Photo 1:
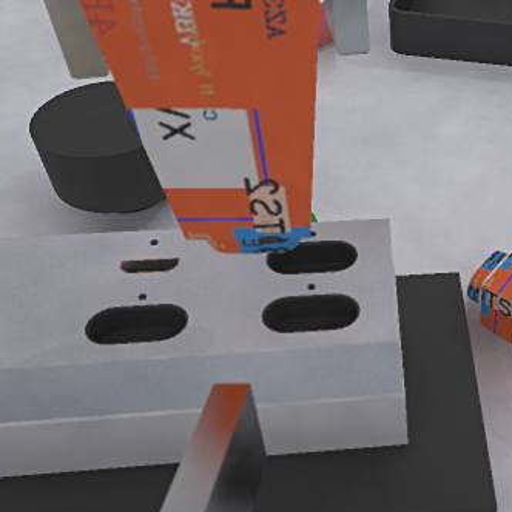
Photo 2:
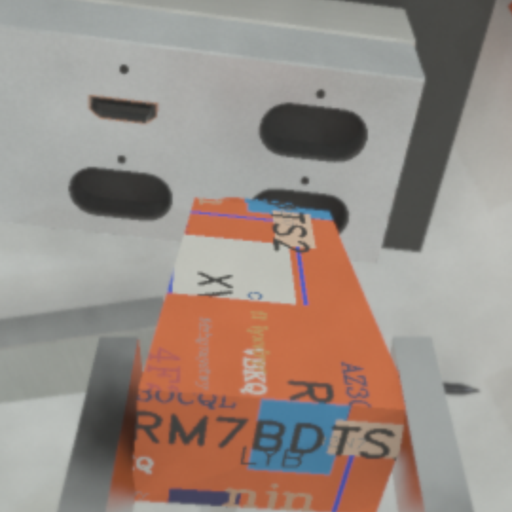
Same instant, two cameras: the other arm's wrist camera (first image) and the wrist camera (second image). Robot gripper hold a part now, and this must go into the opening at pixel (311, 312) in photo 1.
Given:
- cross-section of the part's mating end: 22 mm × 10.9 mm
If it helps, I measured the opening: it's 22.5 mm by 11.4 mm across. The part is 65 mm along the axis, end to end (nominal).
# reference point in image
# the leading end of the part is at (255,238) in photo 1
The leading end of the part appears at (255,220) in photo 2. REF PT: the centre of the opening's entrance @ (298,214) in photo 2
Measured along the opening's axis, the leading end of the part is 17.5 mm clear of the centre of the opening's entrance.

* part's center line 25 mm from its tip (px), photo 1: (239,147)
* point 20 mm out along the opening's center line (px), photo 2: (301,264)
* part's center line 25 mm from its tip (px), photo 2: (259,293)
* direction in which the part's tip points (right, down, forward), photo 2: [-0.03, -0.65, 0.76]
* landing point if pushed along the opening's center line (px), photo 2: (256,179)
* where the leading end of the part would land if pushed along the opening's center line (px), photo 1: (267,292)
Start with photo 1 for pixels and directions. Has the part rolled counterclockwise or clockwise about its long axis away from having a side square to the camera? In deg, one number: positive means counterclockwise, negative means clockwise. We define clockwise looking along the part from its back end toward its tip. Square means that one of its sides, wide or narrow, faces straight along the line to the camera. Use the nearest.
-10
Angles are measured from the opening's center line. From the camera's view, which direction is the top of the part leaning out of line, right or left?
Right
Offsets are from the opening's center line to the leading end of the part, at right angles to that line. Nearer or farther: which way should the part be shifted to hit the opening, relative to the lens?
Nearer
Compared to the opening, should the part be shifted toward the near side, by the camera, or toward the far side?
Toward the near side, 9.8 mm.
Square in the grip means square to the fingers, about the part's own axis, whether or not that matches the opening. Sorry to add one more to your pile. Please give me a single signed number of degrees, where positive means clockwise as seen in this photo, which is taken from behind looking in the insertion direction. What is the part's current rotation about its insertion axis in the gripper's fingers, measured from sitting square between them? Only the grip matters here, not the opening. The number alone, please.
8
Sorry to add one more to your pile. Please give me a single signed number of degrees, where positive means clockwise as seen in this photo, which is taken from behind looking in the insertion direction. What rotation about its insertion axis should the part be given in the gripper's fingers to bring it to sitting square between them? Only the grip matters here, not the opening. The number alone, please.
-8
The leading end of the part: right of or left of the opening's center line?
left
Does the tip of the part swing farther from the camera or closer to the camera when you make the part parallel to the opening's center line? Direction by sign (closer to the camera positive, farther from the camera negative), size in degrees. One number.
1
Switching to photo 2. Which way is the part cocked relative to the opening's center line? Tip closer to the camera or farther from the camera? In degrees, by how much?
1° closer
